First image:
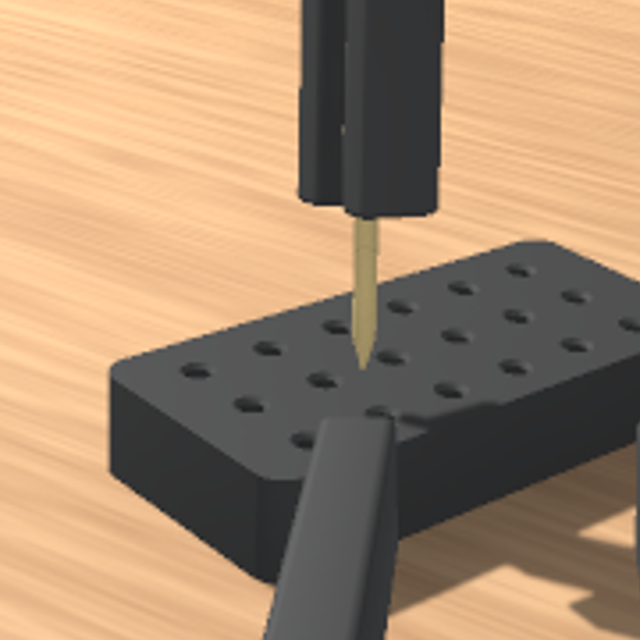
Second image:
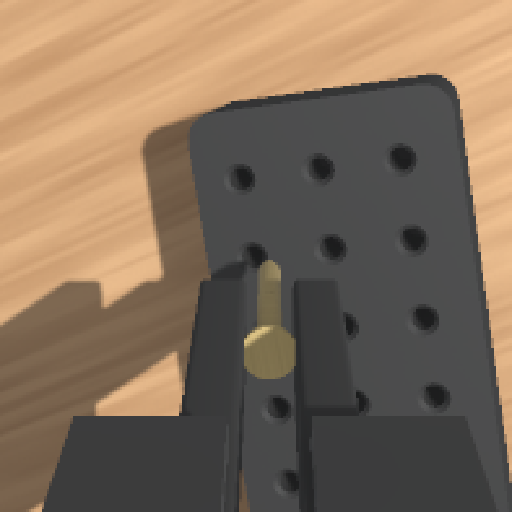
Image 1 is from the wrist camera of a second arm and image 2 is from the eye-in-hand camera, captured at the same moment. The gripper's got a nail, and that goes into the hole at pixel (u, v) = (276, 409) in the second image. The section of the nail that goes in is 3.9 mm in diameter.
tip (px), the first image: (363, 370)
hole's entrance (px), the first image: (516, 367)
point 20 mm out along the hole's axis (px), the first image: (524, 260)
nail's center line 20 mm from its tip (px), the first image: (365, 248)
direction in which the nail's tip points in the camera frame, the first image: [-0.03, 0.99, 0.15]
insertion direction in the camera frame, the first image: [-0.07, 0.93, 0.36]
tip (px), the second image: (269, 260)
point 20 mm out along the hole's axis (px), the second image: (253, 452)
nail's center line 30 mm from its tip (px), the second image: (269, 327)
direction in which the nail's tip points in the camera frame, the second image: [0.00, -0.26, 0.97]
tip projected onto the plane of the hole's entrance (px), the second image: (276, 252)
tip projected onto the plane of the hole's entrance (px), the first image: (361, 404)

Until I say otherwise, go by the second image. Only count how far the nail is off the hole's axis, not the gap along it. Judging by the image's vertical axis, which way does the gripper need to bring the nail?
Down

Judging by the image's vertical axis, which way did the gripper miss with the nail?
Up

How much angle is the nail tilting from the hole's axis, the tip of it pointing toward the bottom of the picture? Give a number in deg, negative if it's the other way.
-6

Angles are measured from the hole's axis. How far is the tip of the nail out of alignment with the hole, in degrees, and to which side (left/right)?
12 degrees, left

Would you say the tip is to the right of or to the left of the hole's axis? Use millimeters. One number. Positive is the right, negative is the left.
-0.1

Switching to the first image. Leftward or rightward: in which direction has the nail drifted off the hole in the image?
Leftward

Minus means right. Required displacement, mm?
-25.5 mm

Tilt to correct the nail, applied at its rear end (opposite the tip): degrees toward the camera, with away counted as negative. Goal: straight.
13°

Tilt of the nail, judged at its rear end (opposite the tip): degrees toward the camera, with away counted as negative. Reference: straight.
-13°
